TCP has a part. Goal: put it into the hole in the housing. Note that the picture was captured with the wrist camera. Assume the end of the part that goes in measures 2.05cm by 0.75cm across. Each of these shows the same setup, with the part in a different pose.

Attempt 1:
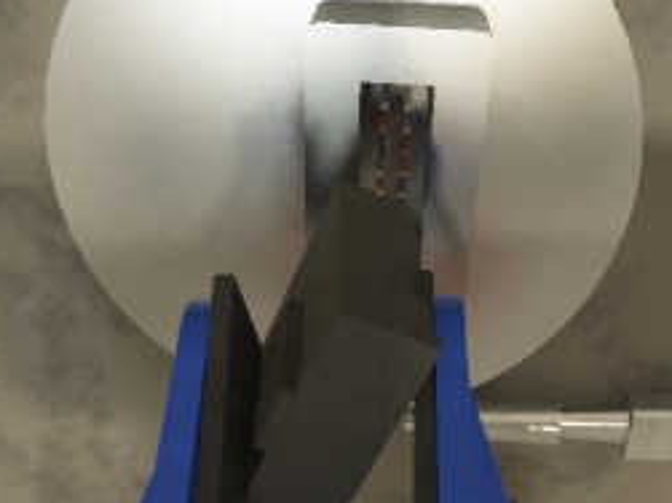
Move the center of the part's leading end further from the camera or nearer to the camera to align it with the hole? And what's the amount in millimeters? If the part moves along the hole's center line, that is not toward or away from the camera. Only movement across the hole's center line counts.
4 mm nearer
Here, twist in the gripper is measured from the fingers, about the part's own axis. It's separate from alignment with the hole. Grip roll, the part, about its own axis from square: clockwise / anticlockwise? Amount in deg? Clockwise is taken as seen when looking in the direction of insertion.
27° clockwise
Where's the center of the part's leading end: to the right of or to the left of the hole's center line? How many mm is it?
5 mm left
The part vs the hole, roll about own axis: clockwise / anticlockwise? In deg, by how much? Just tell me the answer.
22° clockwise
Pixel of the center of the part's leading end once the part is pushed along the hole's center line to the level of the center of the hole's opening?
(342, 210)

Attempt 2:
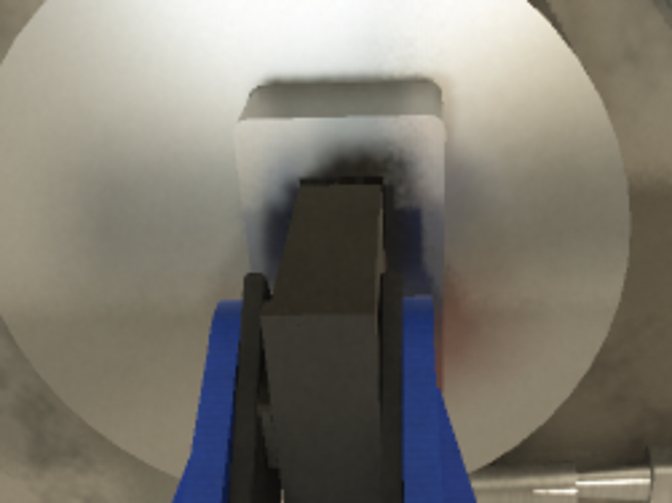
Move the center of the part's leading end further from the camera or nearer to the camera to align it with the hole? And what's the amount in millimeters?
0 mm
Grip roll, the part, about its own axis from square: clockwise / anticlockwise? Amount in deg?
0°
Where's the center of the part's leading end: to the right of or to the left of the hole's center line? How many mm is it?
0 mm
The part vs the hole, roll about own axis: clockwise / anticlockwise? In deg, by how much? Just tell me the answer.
0°
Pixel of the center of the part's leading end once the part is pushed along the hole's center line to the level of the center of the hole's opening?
(347, 276)

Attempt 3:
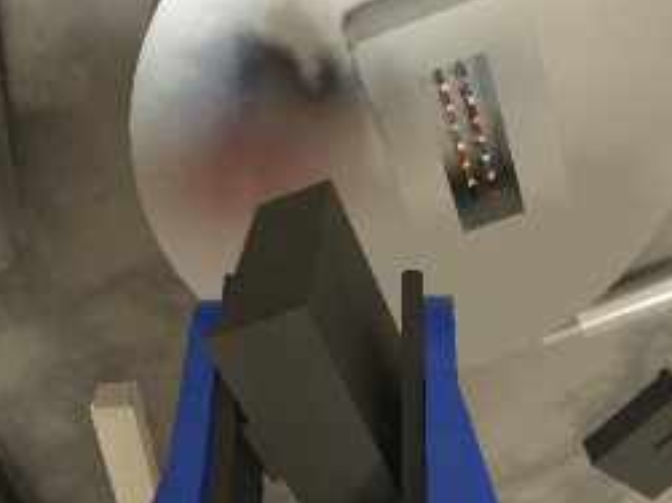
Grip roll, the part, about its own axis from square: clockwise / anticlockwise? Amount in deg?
20° anticlockwise
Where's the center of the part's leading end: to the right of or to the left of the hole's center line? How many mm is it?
18 mm left
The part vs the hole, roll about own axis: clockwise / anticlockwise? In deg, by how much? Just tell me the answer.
3° anticlockwise
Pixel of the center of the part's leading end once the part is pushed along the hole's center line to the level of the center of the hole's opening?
(322, 183)

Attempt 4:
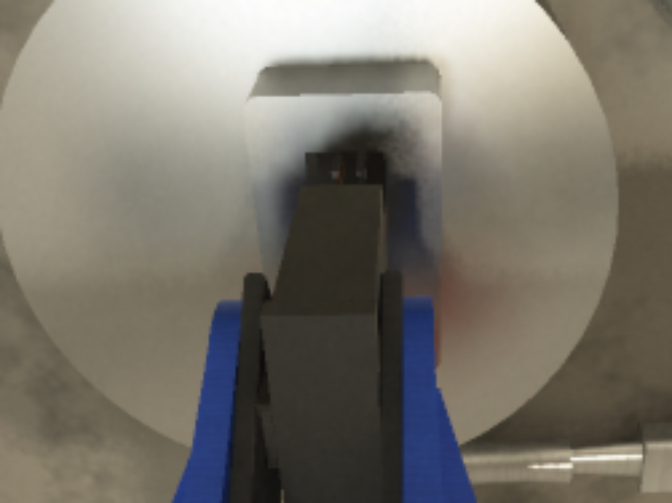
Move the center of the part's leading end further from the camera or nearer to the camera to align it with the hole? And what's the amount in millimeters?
0 mm
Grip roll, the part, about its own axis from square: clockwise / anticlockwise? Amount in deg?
0°
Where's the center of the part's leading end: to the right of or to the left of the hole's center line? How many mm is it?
0 mm
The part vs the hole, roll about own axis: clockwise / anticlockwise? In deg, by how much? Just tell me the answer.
0°
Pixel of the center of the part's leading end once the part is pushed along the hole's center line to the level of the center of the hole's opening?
(351, 247)

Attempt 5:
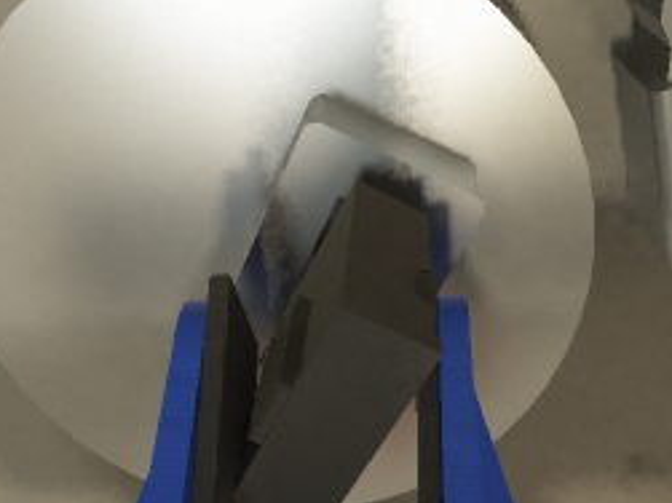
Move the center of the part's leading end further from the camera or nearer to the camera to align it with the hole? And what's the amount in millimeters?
3 mm further
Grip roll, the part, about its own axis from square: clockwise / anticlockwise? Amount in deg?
29° clockwise
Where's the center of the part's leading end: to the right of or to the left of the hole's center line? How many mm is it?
1 mm right
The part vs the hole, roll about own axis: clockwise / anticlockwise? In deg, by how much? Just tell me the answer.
2° clockwise
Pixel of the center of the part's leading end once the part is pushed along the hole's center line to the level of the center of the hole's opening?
(344, 270)
